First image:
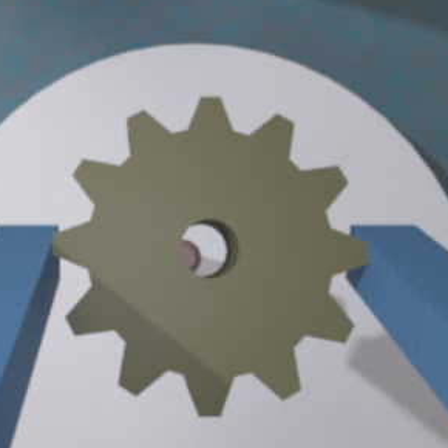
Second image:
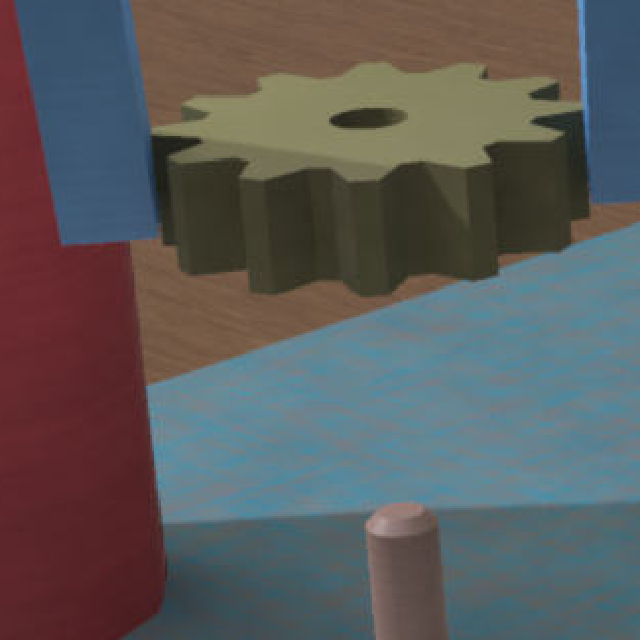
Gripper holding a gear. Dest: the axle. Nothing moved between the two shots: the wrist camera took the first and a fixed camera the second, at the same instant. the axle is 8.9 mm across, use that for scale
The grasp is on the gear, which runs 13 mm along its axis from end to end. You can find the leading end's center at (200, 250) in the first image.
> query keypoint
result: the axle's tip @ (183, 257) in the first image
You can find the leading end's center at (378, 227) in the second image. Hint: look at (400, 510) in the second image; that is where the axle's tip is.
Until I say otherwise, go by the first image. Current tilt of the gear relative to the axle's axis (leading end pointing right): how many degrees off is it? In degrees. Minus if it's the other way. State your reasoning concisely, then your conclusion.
Leading end at (200, 250)
10 mm back along its center line: (207, 248)
If it were straight, that would be at (207, 248)
The difference has a component of 0.3 px right
At about 6.08 px/mm, that's 0.3 / 6.08 = 0.0 mm
Its rear end leans asin(0.0 / 10) = 0° that way
So: 0

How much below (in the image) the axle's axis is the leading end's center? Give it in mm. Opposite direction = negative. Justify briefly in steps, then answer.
Leading end at (200, 250), axle at (183, 257)
Gap along the axis ≈ 36.0 mm
Pushed straight on, it lands at (185, 254)
Its miss has a component of 2.5 px up in the image
Scale that way ≈ 4.17 px/mm
Offset = 2.5 / 4.17 = 0.6 mm
So: -0.6

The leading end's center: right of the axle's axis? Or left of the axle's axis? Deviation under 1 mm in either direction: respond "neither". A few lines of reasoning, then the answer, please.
Leading end at (200, 250), axle at (183, 257)
Gap along the axis ≈ 36.0 mm
Pushed straight on, it lands at (185, 254)
Its miss has a component of 1.4 px right
Scale that way ≈ 4.11 px/mm
Offset = 1.4 / 4.11 = 0.3 mm
So: neither
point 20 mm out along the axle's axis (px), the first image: (191, 255)
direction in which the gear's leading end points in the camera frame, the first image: [0.00, 0.19, 0.98]
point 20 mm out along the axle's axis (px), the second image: (386, 356)
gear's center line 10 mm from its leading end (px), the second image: (371, 146)
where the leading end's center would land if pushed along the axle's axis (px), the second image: (403, 508)
